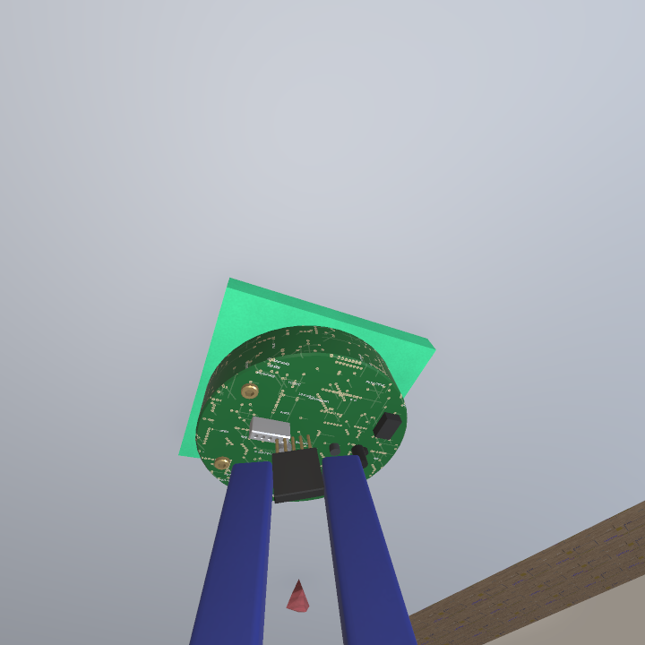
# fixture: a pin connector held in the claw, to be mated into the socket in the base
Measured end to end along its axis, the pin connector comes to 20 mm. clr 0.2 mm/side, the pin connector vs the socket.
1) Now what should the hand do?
Swing the pin connector's tail end 2.8° left, pivoting on its tip. Twist it 21.4° clockwise, as seen from its tail end. Move the pin connector 7.6 mm left and 9.1 mm away from the camera. Then slide it straight in.
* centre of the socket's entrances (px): (269, 438)
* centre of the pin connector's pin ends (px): (292, 437)
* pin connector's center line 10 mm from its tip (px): (295, 464)
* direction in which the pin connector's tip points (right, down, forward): [-0.18, -0.50, 0.85]
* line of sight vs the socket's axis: 49.6°
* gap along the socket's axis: 8.1 mm
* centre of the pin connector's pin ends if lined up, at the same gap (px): (269, 458)
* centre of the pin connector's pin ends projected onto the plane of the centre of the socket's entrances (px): (291, 418)
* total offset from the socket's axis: 11.9 mm
